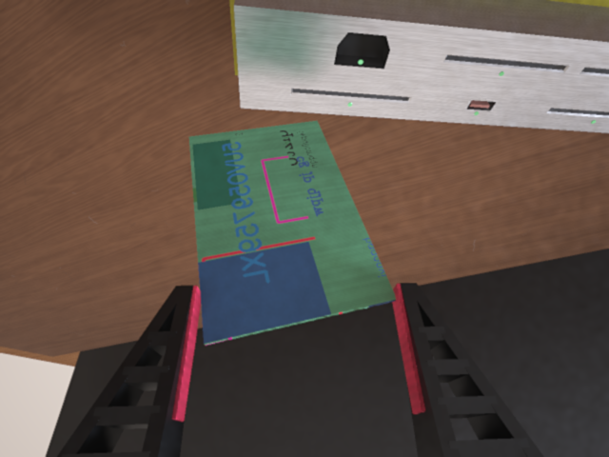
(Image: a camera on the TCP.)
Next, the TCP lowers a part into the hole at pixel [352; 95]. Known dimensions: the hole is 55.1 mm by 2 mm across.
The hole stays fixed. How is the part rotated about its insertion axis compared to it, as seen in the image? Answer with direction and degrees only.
counterclockwise 4 degrees
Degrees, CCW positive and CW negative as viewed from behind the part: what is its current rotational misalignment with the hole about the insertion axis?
4°
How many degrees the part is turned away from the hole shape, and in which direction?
4° counterclockwise
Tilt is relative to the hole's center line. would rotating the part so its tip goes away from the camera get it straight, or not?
no
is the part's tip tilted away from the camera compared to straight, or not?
yes
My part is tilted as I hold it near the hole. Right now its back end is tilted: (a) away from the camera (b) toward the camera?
b
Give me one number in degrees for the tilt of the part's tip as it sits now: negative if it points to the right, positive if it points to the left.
+12°
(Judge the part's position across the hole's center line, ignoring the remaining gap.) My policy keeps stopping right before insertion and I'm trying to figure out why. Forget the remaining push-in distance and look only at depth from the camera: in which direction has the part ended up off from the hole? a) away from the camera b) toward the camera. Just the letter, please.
b
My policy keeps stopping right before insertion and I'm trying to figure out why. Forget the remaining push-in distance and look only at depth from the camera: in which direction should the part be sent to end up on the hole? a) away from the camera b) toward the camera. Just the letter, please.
a
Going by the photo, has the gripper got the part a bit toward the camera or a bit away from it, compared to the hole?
A bit toward the camera, 3.0 mm.
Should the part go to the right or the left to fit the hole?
It should go to the right.
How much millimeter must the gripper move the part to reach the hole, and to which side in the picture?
43.3 mm to the right
